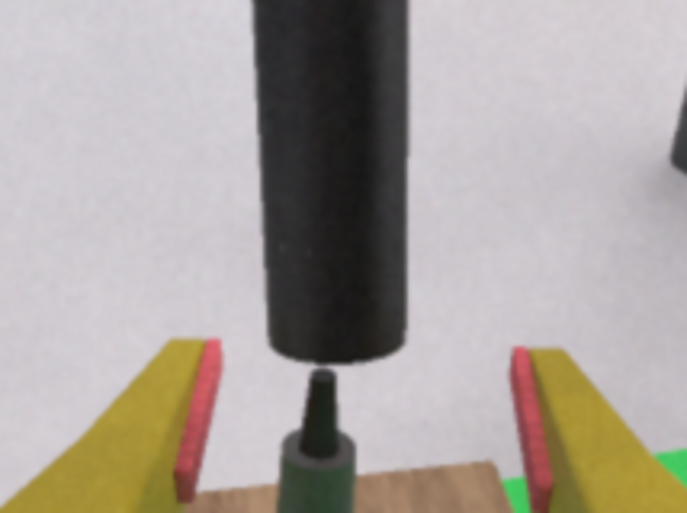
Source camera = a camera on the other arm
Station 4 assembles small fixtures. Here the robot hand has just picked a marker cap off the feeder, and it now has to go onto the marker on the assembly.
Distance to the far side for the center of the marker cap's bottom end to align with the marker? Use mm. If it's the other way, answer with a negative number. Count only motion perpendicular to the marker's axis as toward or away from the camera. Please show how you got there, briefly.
Leading end at (337, 342), marker at (323, 374)
Gap along the axis ≈ 9.5 mm
Pushed straight on, it lands at (332, 416)
Its miss has a component of 41.2 px to the near side
Scale that way ≈ 4.58 px/mm
Offset = 41.2 / 4.58 = 9.0 mm
Final answer: 9.0
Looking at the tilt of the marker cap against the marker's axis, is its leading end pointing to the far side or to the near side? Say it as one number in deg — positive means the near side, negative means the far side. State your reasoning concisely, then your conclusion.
If it were straight, the marker cap would be seen about 61° from end-on
It's seen about 71° from end-on
Its rear end leans 71 - 61 = 10° to the far side, so its leading end points to the near side
Final answer: 10
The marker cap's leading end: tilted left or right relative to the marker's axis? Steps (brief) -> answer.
Leading end at (337, 342)
30 mm back along its center line: (331, 44)
If it were straight, that would be at (356, 52)
The difference has a component of 25.5 px left
At about 10.77 px/mm, that's 25.5 / 10.77 = 2.4 mm
Its rear end leans asin(2.4 / 30) = 5° that way, so its leading end points right
Final answer: right
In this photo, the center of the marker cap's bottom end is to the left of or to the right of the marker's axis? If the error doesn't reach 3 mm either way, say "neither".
neither
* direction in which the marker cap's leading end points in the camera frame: [0.03, 0.92, 0.39]
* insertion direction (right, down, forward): [-0.05, 0.84, 0.54]
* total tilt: 11°
